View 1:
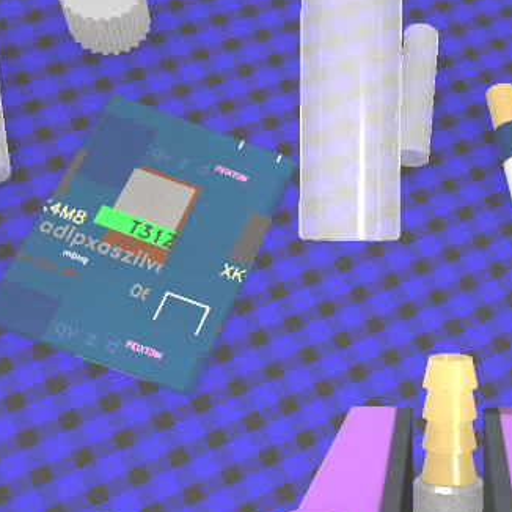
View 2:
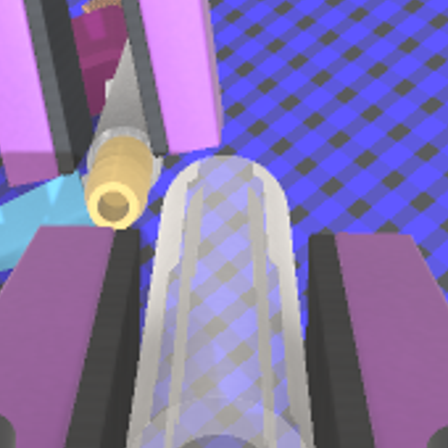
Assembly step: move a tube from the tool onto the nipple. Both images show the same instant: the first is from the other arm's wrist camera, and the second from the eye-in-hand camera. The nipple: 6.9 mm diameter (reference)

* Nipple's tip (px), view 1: (450, 357)
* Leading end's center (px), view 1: (349, 238)
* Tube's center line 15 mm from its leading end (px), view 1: (350, 115)
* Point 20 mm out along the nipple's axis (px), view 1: (452, 197)
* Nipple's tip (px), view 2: (113, 206)
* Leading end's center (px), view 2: (225, 215)
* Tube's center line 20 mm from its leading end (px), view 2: (223, 295)
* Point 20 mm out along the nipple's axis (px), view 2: (95, 276)
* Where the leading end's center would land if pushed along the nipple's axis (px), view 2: (226, 169)
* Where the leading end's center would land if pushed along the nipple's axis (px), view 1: (348, 358)
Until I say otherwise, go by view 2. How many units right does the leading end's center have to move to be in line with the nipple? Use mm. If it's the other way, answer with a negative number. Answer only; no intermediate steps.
-11.3
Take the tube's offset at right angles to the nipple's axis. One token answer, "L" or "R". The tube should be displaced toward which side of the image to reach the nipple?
L
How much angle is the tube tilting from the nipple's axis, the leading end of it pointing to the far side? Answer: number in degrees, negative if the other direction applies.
0
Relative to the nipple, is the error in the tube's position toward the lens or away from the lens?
Toward the lens
